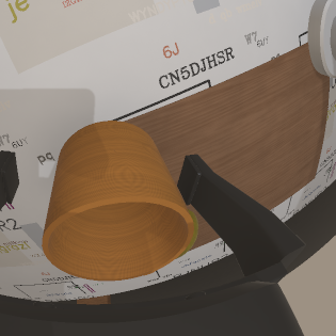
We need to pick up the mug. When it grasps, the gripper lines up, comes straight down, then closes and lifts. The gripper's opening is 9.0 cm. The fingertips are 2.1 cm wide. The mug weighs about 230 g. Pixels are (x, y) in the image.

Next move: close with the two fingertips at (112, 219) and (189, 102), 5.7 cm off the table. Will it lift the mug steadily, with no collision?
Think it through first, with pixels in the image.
Way in: clear.
The fingers overlap it by 2.8 cm from their tips.
Width at the pads: 0.4 cm
Once gripped, the pads press on it about 10° from head-on.
Weight: about 230 g
Center of mass: (115, 198), 4.5 cm horizontally from the middle of where it's gripped
The pads can hold that.
Answer: Yes.
